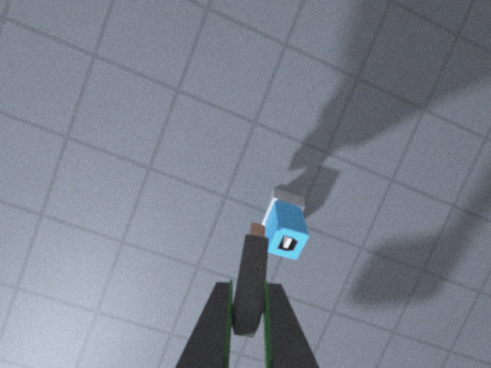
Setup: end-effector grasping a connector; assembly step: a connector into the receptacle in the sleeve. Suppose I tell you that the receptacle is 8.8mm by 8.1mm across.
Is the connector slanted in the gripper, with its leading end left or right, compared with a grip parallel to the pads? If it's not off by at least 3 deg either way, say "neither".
Right
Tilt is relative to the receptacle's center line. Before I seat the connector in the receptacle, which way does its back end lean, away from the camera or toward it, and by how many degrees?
Away from the camera, by 5 degrees.
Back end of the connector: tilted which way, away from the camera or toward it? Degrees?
Away from the camera, 5°
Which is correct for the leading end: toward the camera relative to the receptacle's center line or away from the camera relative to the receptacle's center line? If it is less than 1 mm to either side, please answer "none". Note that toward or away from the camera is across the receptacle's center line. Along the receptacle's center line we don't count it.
Toward
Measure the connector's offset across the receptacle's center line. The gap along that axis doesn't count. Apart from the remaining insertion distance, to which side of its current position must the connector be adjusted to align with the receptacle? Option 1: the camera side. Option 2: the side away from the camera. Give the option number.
2
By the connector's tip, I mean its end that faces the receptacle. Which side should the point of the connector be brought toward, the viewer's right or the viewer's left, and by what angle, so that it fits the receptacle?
The viewer's left, 7°
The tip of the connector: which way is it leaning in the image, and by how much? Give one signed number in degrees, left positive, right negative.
-7°
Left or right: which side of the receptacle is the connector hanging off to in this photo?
left
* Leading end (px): (257, 228)
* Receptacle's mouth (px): (288, 244)
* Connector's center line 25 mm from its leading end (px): (252, 267)
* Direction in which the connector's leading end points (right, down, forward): [0.12, -0.55, 0.83]
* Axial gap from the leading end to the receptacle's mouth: 2.4 mm
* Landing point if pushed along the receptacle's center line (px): (257, 226)
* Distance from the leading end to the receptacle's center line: 20.3 mm
